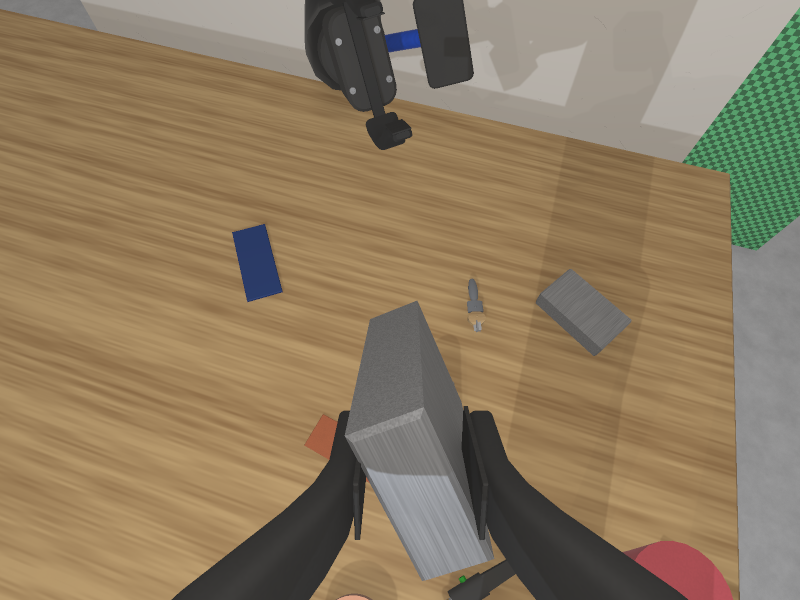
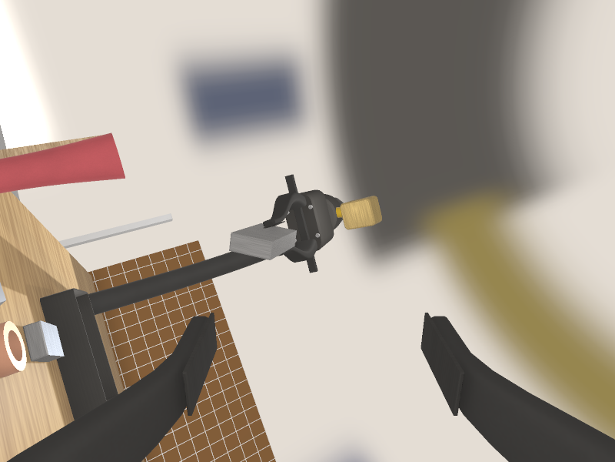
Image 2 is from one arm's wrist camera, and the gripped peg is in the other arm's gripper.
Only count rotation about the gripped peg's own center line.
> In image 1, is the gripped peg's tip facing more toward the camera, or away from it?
away

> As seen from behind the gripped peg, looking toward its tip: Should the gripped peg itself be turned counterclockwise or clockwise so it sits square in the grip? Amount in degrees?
23° clockwise
